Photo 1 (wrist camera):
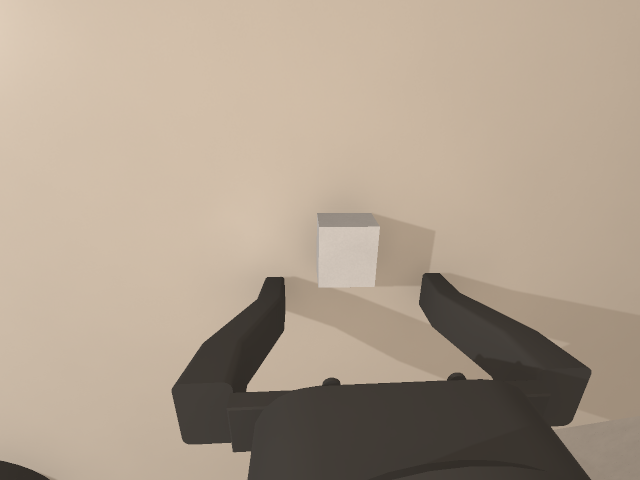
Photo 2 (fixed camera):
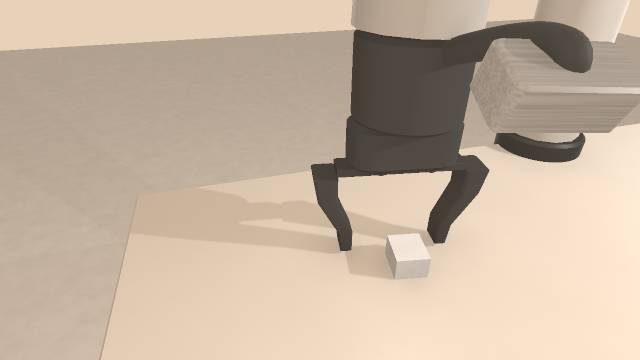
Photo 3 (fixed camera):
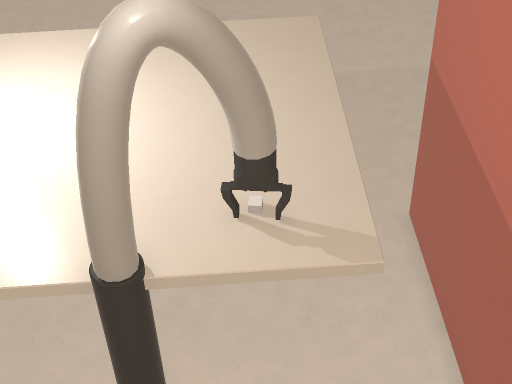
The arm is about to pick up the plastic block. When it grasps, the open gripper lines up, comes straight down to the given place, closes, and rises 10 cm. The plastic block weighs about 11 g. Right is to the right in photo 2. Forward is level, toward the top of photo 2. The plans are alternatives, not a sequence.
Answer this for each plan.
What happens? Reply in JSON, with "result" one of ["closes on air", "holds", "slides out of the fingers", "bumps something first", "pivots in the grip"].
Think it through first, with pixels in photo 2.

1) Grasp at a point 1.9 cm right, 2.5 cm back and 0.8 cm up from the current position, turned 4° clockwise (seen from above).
Open fingertips: (377, 255) and (466, 252)
Their height above the table: 1.2 cm
Way in: clear.
The fingers overlap it by 0.6 cm from their tips.
Width at the pads: 2.3 cm
Once gripped, the pads press on it head-on.
Weight: about 11 g
Center of mass: (406, 255), 0.2 cm horizontally from the middle of where it's gripped
The pads can hold that.
Answer: {"result": "holds"}

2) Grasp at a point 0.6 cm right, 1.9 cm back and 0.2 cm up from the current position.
Open fingertips: (360, 257) and (445, 250)
Their height above the table: 0.6 cm
Way in: clear.
The fingers overlap it by 1.1 cm from their tips.
Width at the pads: 2.3 cm
Once gripped, the pads press on it head-on.
Weight: about 11 g
Center of mass: (406, 255), 0.7 cm horizontally from the middle of where it's gripped
The pads can hold that.
Answer: {"result": "holds"}

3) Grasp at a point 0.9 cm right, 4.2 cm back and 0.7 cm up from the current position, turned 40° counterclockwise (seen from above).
Open fingertips: (386, 298) and (437, 248)
Their height above the table: 1.1 cm
Way in: clear.
The fingers overlap it by 0.7 cm from their tips.
They meet a corner or a slope.
That's too steep for friction to hold.
Answer: {"result": "slides out of the fingers"}

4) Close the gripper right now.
Open fingertips: (349, 242) and (430, 236)
Their height above the table: 0.4 cm
Way in: clear.
Between the pads: nothing. They close 0.1 cm to the side of it.
Answer: {"result": "closes on air"}

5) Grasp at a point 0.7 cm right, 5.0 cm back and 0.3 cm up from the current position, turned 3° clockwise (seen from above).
Open fingertips: (365, 287) and (460, 282)
Their height above the table: 0.7 cm
Way in: clear.
Between the pads: nothing. They close 0.3 cm to the side of it.
Answer: {"result": "closes on air"}

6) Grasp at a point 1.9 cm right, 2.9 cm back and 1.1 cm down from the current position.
Open fingertips: (377, 279) and (462, 272)
Their height above the table: -0.7 cm
Way in: a finger hits the table at (370, 283).
Answer: {"result": "bumps something first"}
